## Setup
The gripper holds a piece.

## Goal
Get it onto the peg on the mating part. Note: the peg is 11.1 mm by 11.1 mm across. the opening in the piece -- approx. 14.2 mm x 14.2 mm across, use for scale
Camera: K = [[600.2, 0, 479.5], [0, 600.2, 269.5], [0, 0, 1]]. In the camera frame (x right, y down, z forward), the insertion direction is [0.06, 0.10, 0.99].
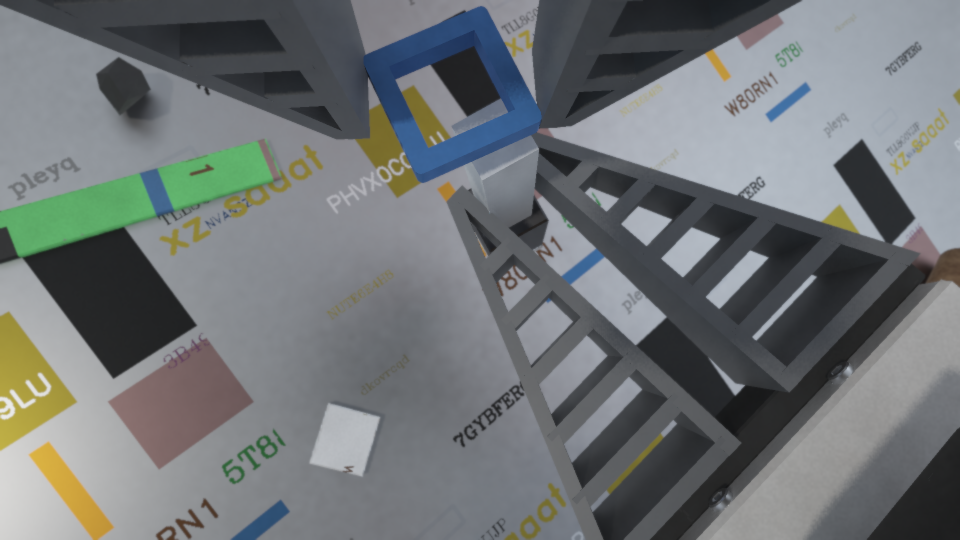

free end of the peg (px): (494, 137)
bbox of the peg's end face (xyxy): [451, 94, 539, 180]
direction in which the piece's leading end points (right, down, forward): [-0.02, 0.17, 0.99]
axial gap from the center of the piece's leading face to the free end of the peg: 9 mm
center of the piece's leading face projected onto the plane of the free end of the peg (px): (458, 122)
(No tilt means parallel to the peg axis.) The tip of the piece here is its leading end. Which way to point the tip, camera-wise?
Away from the camera.
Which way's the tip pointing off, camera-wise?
Toward the camera.
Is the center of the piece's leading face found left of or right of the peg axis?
left
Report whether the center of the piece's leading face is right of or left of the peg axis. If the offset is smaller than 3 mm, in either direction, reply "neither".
left
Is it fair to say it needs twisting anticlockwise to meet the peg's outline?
Yes
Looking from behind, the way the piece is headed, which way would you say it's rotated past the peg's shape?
Clockwise.
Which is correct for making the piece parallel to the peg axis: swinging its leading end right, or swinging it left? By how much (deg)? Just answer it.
right, 5°
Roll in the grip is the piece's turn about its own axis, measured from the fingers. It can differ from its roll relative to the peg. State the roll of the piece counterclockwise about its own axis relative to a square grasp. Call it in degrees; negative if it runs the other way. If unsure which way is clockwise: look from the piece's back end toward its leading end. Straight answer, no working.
22
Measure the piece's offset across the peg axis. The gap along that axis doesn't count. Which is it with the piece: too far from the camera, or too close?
Too far from the camera, 4 mm.
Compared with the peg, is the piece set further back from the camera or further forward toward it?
Further back
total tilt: 6°
